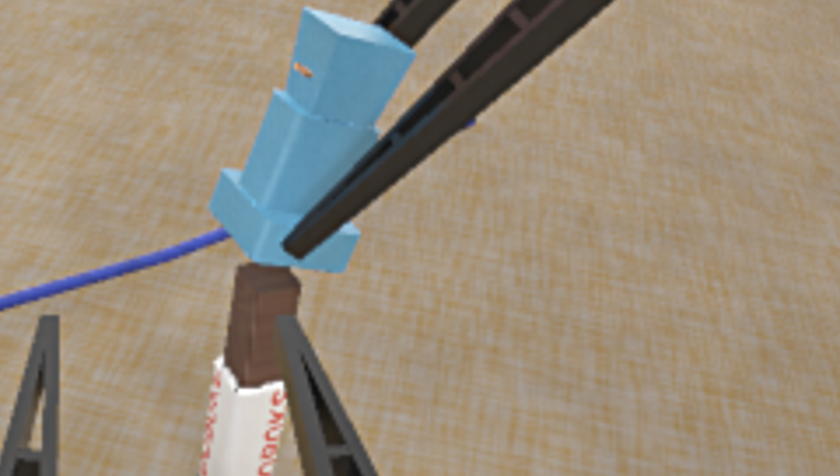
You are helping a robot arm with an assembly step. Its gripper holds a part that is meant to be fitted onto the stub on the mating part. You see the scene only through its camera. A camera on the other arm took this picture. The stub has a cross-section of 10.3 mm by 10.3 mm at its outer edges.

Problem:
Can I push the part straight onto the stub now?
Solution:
No. Tilt the part's tail end 13° to the left and 12° toward the viewer, pivoting on its lower end. Twist it 3° anticlockwise, as seen from its tail end. Then guide it straight on.

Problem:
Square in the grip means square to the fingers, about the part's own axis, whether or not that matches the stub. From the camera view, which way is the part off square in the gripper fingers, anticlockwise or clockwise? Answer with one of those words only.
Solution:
anticlockwise

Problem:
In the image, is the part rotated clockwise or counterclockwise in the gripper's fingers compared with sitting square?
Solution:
counterclockwise

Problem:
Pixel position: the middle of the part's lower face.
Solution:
[275, 240]

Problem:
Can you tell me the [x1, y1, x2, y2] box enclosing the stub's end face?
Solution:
[234, 256, 304, 295]

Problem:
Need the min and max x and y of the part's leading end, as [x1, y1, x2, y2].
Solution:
[204, 206, 346, 275]

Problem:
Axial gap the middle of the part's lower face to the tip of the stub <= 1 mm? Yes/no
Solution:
No

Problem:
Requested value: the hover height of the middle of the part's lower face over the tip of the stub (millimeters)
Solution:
8.4

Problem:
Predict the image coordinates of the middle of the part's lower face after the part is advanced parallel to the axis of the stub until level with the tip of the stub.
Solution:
[269, 275]

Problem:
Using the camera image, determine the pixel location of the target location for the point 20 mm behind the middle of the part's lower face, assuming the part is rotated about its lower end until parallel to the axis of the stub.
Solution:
[289, 150]
